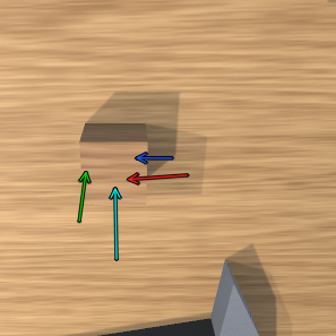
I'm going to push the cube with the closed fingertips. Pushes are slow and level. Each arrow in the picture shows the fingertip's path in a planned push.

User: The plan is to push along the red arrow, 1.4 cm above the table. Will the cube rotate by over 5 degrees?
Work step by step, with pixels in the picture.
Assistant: The push goes from (187, 175) to (128, 179).
In the picture, it goes mostly left.
The center of mass is at (115, 163).
The push's line passes below the center of mass.
Pushing left, below the center of mass, turns it clockwise.
Answer: Yes
